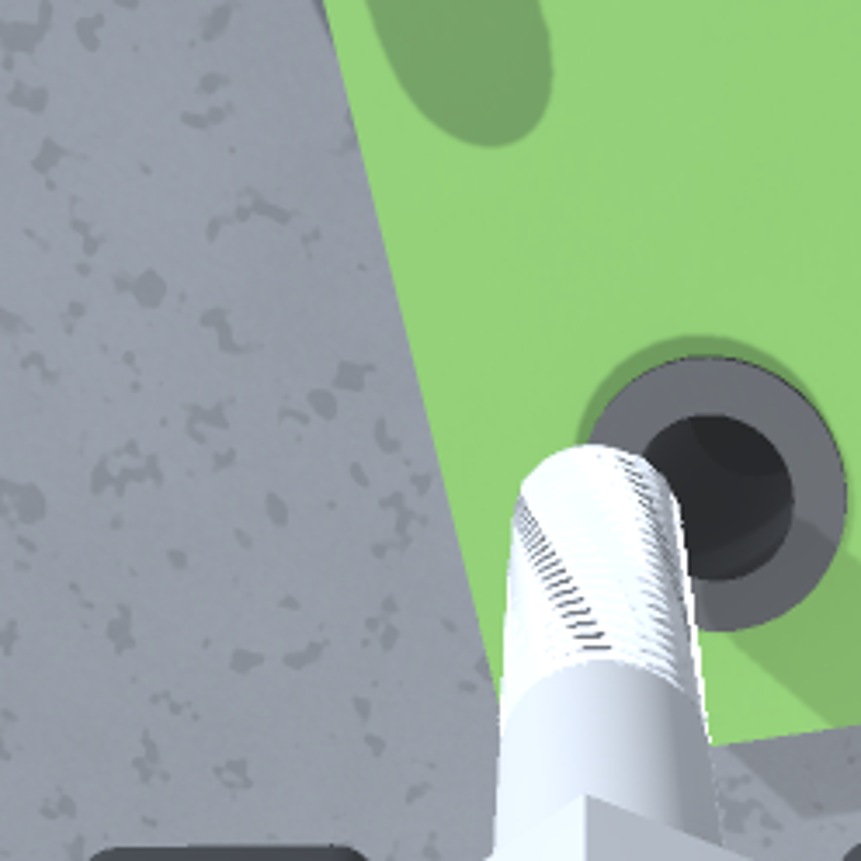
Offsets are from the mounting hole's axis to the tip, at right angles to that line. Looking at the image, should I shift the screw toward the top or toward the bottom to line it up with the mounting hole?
Shift it toward the bottom of the image.
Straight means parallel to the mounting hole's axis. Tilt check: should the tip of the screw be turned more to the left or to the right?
right
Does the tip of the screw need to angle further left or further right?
Further right
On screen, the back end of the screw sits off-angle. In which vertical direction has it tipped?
Down
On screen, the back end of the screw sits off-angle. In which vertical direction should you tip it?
Up
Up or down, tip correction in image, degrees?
Down 7°
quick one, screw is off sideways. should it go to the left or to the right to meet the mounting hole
to the right
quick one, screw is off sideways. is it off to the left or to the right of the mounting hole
to the left
